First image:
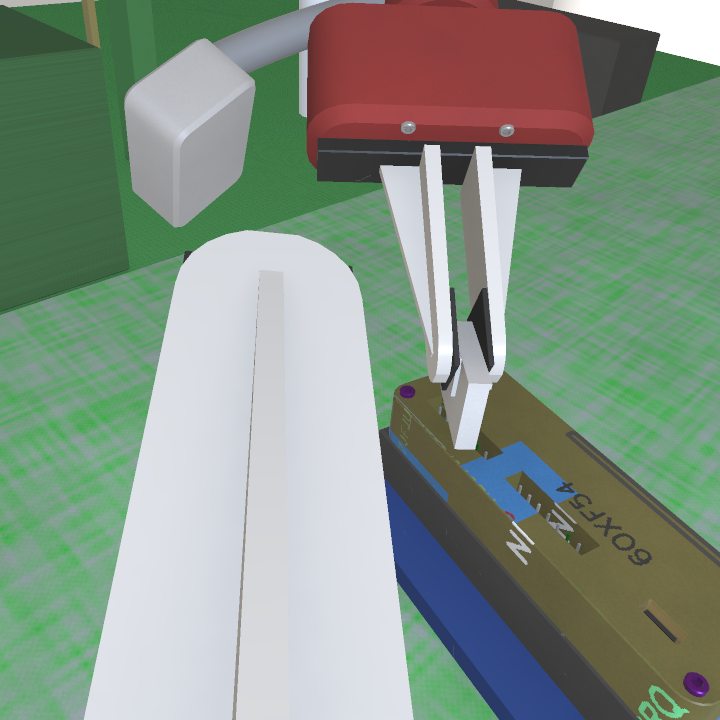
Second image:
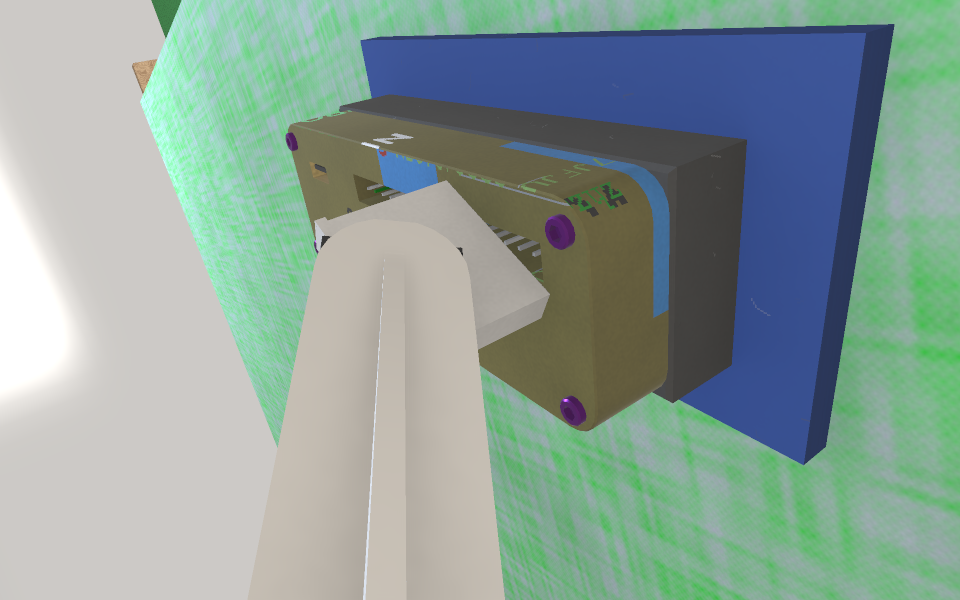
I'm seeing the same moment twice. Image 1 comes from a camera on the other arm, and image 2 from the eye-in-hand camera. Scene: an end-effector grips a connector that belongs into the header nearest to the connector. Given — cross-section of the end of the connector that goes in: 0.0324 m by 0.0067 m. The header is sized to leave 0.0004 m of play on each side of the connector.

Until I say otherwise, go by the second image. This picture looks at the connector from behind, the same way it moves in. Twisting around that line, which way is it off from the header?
Clockwise.
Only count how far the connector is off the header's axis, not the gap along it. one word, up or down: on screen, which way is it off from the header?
down
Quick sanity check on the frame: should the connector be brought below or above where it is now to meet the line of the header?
Above
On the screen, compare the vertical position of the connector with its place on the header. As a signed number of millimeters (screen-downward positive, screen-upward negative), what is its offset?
+1.5 mm
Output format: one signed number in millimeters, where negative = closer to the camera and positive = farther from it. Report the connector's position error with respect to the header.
-3.5
